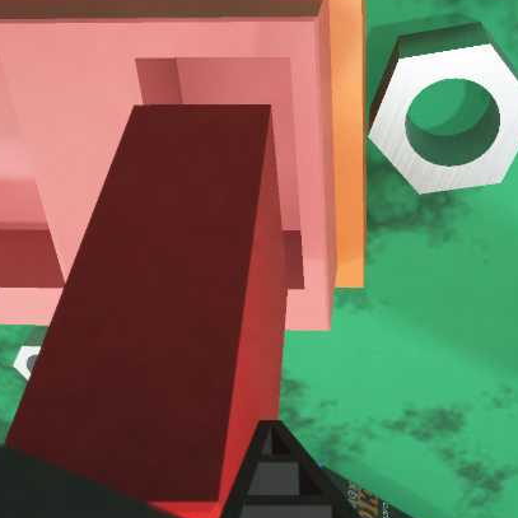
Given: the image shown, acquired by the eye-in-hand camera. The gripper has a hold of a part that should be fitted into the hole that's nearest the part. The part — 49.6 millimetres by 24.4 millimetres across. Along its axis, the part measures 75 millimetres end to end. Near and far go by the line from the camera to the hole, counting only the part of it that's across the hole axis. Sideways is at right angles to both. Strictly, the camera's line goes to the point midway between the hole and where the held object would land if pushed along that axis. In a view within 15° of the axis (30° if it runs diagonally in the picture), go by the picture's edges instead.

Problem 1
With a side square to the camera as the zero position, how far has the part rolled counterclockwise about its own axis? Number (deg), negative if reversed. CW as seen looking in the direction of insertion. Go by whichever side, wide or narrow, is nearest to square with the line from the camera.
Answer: 15

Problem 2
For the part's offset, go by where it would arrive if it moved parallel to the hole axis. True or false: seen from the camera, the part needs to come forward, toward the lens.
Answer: False

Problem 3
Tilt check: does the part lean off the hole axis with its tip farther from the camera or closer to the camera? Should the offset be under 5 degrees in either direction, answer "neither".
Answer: Closer

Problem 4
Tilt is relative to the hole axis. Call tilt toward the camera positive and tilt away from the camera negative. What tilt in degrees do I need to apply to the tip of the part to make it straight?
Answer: -9°

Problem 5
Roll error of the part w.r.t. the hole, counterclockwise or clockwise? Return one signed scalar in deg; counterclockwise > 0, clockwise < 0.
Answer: -1

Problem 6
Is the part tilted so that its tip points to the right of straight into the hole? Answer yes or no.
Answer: no

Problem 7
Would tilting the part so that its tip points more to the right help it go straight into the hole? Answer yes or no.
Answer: yes

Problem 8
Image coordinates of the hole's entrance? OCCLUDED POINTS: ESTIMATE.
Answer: [227, 184]

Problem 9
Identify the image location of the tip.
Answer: [220, 206]

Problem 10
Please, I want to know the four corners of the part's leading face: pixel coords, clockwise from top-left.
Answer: [139, 105], [267, 105], [284, 286], [183, 286]

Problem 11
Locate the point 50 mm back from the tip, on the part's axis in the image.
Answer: [179, 424]

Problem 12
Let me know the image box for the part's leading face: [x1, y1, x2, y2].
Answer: [139, 105, 284, 286]

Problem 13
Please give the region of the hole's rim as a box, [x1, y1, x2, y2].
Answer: [134, 57, 304, 289]

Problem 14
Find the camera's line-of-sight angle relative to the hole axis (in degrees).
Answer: 30 degrees

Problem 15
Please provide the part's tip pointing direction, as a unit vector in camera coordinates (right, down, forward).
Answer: [0.00, -0.70, 0.71]

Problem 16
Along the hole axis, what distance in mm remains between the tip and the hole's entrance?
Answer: 11.8 mm

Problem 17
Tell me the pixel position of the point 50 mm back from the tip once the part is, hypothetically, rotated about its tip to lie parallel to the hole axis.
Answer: [149, 379]

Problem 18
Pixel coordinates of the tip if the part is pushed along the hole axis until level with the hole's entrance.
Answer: [231, 180]

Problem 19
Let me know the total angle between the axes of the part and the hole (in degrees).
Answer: 12 degrees
